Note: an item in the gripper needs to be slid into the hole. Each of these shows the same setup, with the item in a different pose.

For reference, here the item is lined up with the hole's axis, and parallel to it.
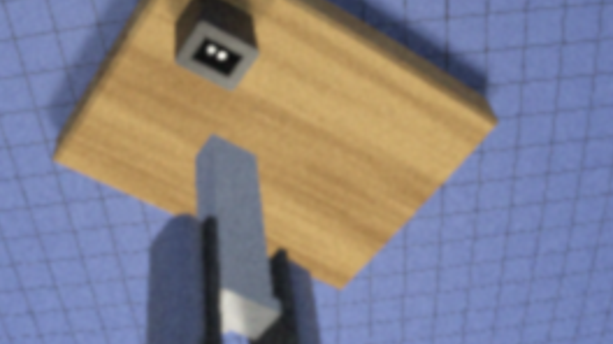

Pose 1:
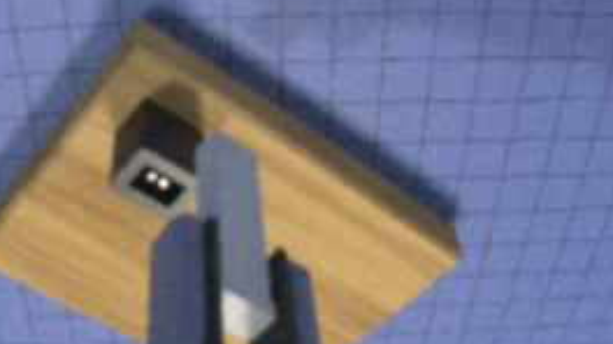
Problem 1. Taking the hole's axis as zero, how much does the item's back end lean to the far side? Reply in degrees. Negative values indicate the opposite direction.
1
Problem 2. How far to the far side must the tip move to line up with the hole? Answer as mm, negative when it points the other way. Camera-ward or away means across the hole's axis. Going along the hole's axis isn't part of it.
6.3
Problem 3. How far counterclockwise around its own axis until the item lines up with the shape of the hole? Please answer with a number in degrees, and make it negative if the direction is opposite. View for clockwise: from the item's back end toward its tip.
0
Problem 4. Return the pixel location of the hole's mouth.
(157, 186)
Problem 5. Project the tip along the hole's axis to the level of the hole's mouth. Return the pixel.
(226, 149)
